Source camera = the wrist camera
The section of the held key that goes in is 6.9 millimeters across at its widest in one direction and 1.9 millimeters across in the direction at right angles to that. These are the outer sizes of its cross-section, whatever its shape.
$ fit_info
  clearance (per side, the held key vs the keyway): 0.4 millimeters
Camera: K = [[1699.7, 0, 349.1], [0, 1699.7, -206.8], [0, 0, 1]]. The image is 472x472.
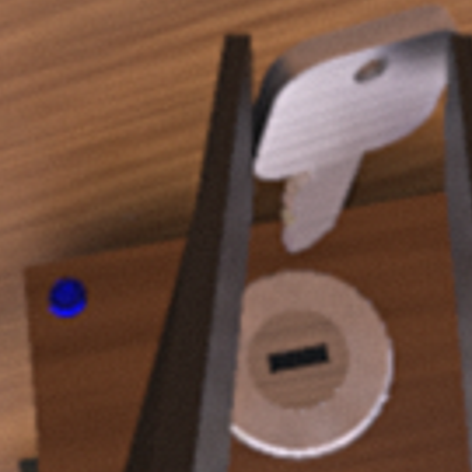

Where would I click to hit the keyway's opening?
(298, 358)

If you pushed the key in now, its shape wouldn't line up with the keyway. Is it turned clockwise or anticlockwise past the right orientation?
It's turned anticlockwise past it.

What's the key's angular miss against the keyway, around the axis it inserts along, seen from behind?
15 degrees counterclockwise

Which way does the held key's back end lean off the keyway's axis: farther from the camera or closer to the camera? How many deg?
5 degrees farther

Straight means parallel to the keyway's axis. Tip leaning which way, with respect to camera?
Toward the camera.

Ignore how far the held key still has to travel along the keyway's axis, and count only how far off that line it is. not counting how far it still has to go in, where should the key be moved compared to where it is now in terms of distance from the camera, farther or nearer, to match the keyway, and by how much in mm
farther, 1.3 mm

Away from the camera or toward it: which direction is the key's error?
Toward the camera.

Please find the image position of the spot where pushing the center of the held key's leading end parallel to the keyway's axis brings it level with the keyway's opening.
(299, 368)

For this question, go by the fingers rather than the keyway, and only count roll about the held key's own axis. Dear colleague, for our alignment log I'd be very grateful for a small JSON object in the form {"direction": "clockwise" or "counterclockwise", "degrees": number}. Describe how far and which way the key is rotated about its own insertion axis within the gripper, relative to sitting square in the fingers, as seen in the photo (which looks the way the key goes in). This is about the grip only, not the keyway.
{"direction": "counterclockwise", "degrees": 26}

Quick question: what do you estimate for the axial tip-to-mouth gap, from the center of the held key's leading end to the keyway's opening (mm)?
38.3

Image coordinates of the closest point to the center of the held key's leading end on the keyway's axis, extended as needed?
(293, 231)

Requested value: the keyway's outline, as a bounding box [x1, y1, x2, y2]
[266, 342, 330, 374]

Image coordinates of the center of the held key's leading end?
(294, 242)

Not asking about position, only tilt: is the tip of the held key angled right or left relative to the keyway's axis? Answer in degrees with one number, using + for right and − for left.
-12

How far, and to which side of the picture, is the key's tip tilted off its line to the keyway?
12° to the left
